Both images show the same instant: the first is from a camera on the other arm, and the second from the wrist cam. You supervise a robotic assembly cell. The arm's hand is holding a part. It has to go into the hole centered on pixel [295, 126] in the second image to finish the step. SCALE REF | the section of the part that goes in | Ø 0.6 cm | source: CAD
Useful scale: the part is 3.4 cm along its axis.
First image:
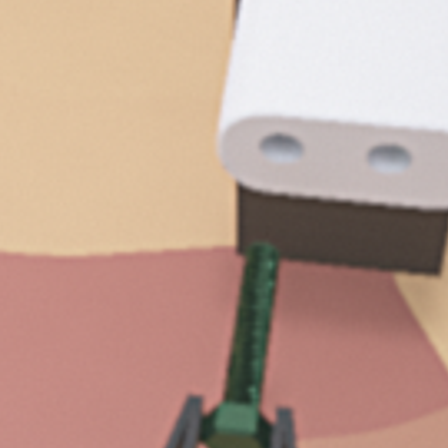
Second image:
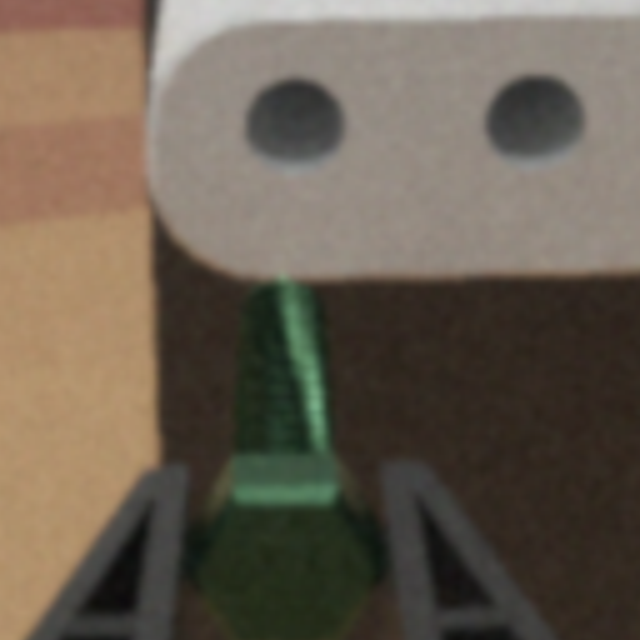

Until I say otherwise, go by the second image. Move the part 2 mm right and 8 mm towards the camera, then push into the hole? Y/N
Yes. It's already straight, so go ahead.
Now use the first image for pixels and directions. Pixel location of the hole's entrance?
(281, 148)
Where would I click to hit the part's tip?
(263, 253)
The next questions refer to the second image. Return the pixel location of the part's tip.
(282, 316)
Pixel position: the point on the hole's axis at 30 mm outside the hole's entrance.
(306, 295)
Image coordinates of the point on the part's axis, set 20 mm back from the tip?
(284, 450)
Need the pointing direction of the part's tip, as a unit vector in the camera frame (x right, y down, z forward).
[-0.04, -0.27, 0.96]
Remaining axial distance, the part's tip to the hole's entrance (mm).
16 mm
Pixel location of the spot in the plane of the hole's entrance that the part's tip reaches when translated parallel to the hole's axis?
(279, 226)
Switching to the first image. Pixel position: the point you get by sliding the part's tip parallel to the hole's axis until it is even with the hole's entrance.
(273, 177)
